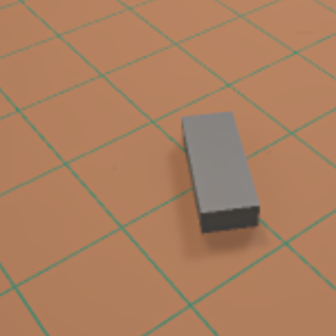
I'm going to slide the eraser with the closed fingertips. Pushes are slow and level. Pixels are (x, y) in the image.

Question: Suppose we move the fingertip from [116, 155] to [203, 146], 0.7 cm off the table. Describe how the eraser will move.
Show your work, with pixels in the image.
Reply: In the image, it goes mostly right.
The center of mass is at [217, 168].
The push's line passes above the center of mass.
Pushing right, above the center of mass, turns it clockwise.
Answer: It slides, and turns clockwise by about 35° (seen from above).
